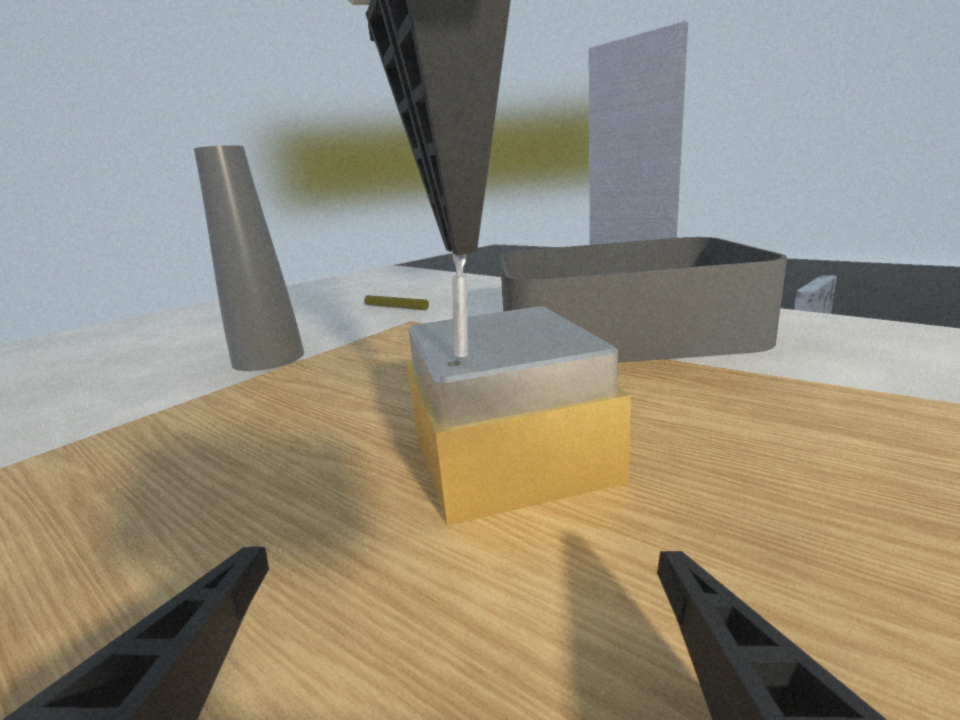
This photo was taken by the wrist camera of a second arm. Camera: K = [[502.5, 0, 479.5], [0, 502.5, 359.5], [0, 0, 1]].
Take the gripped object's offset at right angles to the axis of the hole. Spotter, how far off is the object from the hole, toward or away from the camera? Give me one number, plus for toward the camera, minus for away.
-1.5 mm
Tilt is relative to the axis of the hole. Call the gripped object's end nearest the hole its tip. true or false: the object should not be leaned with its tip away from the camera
false
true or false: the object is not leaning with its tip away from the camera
true
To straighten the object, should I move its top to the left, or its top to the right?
Top to the left
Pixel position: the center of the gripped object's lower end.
(460, 356)
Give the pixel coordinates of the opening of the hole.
(454, 363)
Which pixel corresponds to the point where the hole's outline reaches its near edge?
(454, 366)
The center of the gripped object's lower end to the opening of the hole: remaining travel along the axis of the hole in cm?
0.17 cm
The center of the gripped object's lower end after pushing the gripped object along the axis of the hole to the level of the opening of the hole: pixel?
(461, 361)
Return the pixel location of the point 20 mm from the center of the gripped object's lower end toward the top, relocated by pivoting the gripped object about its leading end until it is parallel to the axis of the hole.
(454, 296)
